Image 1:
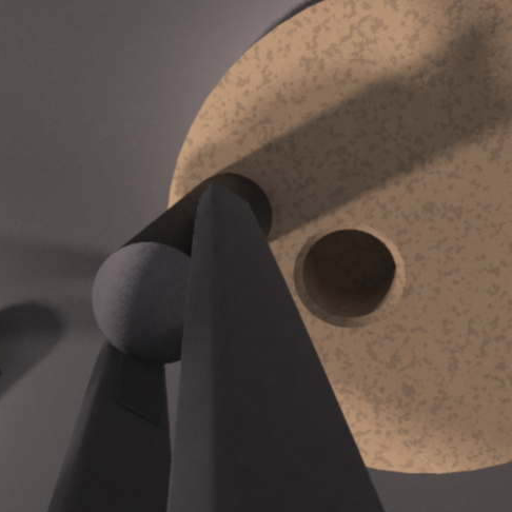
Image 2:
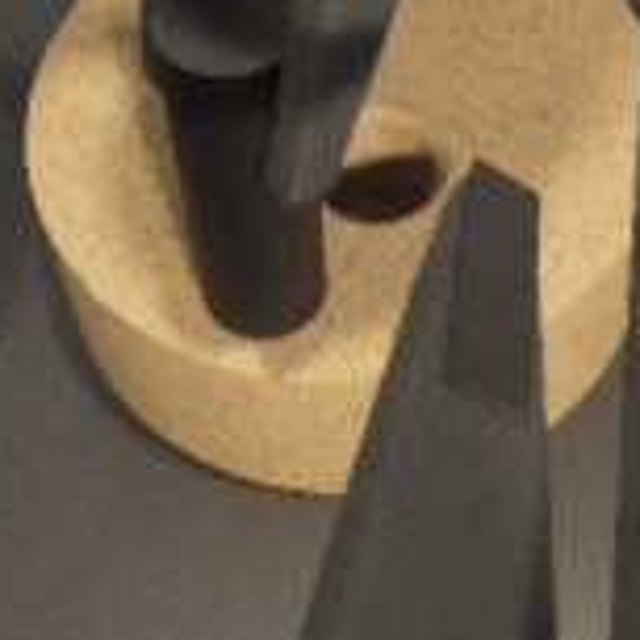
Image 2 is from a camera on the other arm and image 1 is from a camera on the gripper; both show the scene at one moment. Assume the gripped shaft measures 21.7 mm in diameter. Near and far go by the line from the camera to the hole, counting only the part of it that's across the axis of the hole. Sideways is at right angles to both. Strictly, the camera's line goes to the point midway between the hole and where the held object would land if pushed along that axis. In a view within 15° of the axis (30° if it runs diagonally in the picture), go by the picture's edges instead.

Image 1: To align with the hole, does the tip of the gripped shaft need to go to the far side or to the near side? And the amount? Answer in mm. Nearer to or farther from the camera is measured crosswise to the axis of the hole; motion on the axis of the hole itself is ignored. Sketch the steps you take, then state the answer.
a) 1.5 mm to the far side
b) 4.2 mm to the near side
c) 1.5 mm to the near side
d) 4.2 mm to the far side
Image 1: tip at (228, 216), hole at (348, 276)
Image 2: tip at (264, 285), hole at (375, 164)
Let g be the gap along the axis, d the offset away from image 1's camera, and s the offset to the right in image 1
s ≈ -32.8 mm
In image 1 it looks -10.1 mm out along the axis: 0.28 g + 0.92 d + 0.28 s = -10.1
In image 2 it looks -19.6 mm out along the axis: 0.61 g - 0.45 d + 0.65 s = -19.6
Solving: g = 1.7 mm, d = -1.5 mm
So: a
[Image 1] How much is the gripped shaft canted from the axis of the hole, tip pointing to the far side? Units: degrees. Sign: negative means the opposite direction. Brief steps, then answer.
Tip at (228, 216)
50 mm back along its center line: (178, 275)
If it were straight, that would be at (178, 271)
The difference has a component of 3.3 px to the far side
At about 4.96 px/mm, that's 3.3 / 4.96 = 0.7 mm
Its tail end leans asin(0.7 / 50) = 1° that way, so its tip points to the near side
So: -1
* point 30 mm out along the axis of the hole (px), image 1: (341, 316)
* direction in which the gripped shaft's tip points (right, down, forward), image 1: [0.26, -0.29, 0.92]
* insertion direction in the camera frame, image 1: [0.25, -0.28, 0.93]
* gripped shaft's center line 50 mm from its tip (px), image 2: (238, 95)
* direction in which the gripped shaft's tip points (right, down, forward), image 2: [-0.09, 0.64, 0.76]
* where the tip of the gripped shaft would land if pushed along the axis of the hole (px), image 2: (265, 291)
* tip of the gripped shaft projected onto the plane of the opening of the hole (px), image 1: (230, 214)
